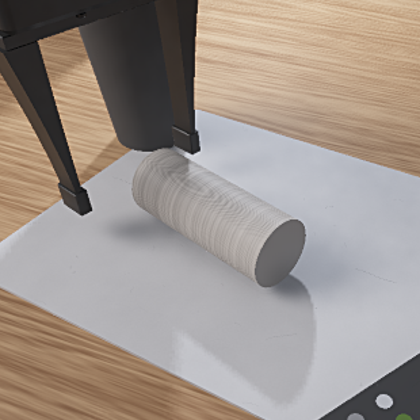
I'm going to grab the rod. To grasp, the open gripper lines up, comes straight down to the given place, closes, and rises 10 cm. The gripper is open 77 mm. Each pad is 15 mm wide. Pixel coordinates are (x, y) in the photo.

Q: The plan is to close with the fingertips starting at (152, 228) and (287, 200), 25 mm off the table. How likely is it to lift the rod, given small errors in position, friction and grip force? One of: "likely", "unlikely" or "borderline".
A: unlikely
